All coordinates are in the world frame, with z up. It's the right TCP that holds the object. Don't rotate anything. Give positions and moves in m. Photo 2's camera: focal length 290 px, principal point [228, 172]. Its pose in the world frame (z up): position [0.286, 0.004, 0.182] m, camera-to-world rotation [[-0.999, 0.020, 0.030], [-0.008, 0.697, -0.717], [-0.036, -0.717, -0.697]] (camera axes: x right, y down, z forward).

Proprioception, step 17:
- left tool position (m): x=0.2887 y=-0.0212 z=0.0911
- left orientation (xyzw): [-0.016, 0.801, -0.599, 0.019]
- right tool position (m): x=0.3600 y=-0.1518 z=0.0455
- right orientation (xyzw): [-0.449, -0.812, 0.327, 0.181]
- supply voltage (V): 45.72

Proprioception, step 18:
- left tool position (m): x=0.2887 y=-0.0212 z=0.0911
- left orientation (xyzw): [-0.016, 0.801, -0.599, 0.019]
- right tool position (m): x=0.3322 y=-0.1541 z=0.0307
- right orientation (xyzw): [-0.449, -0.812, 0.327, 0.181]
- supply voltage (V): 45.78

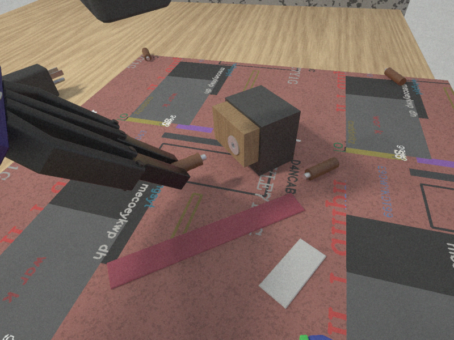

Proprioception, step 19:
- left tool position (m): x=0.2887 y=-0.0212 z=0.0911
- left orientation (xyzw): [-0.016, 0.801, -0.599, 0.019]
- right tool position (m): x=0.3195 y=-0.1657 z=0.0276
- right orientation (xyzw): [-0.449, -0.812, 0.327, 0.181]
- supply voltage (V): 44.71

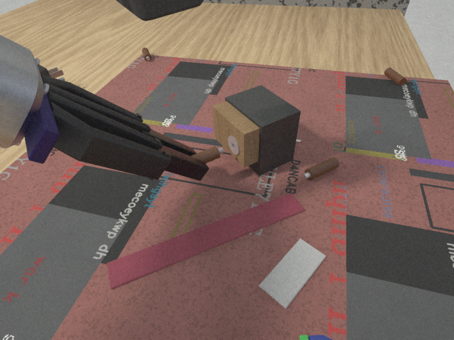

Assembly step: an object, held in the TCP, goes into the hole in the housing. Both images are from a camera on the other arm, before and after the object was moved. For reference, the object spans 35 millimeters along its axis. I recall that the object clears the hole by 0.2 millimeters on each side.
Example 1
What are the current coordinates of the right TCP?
x=0.3195 y=-0.1657 z=0.0276

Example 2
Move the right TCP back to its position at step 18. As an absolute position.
x=0.3322 y=-0.1541 z=0.0307
